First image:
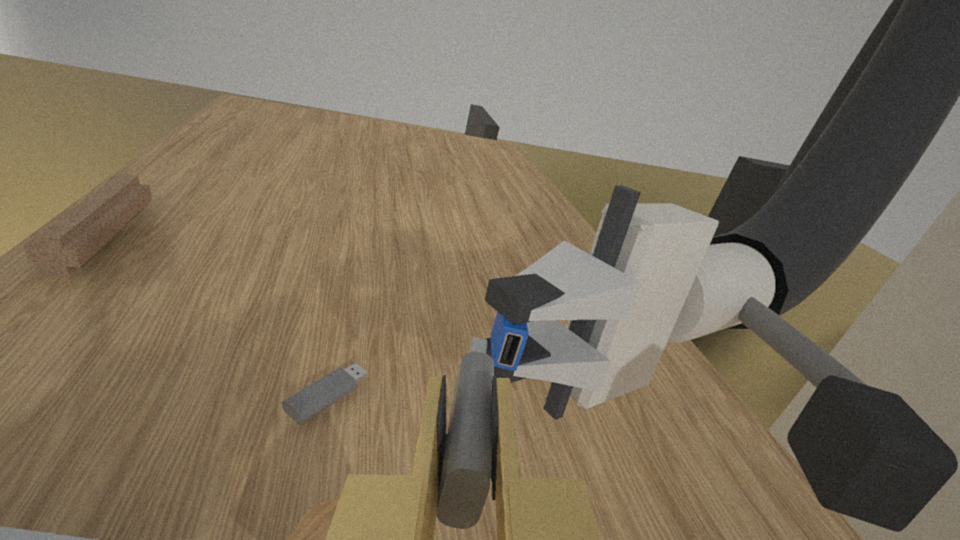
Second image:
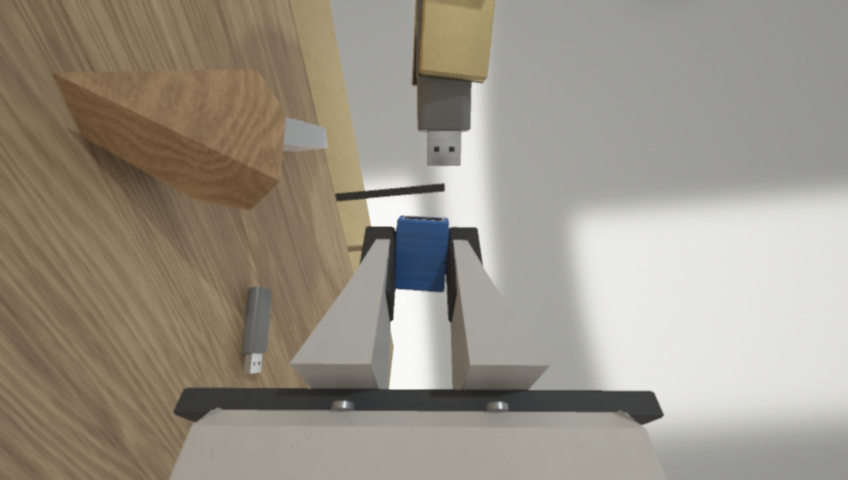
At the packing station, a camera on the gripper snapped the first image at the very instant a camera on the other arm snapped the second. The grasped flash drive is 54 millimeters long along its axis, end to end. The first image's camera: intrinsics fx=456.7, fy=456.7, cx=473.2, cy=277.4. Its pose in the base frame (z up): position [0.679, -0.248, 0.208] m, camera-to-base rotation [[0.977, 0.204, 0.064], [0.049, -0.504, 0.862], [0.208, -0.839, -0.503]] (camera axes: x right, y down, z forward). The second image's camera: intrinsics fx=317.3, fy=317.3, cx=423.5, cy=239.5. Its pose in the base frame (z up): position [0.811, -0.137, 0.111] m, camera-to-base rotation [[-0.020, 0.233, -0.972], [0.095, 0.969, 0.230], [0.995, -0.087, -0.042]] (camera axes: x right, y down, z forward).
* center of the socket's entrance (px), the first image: (510, 349)
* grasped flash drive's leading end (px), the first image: (475, 353)
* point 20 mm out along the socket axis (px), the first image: (513, 382)
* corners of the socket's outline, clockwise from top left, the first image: (508, 333), (521, 336), (511, 365), (498, 362)
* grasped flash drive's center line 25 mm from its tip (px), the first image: (471, 407)
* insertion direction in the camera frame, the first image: [0.02, -0.38, 0.93]
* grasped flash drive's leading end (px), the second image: (443, 166)
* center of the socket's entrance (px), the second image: (423, 218)
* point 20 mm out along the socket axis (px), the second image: (426, 155)
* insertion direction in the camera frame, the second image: [-0.05, 0.97, 0.23]
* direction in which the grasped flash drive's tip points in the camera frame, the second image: [0.01, 0.98, 0.21]
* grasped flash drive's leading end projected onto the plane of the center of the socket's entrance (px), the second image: (440, 213)
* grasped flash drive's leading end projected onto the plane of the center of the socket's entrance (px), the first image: (476, 327)
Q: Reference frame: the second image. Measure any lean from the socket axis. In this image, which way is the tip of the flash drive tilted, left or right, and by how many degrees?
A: Right, 3 degrees
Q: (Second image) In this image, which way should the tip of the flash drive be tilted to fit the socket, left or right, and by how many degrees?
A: Left, 3 degrees
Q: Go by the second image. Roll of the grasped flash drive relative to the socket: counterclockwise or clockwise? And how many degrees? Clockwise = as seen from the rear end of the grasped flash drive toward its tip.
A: counterclockwise, 1°
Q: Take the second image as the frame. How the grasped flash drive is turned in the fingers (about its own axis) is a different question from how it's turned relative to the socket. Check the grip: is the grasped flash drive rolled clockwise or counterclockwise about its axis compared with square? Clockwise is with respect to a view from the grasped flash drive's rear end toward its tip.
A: clockwise
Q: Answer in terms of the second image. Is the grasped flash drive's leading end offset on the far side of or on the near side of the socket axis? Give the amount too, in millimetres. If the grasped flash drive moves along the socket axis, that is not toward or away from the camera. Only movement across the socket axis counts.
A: far side, 14 mm
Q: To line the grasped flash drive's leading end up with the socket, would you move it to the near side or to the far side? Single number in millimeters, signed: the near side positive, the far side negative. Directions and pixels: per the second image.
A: +14
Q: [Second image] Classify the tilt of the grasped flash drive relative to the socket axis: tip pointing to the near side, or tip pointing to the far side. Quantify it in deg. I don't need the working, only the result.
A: near side, 1°
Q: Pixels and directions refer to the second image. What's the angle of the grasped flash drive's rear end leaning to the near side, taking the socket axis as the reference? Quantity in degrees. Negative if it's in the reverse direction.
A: -1
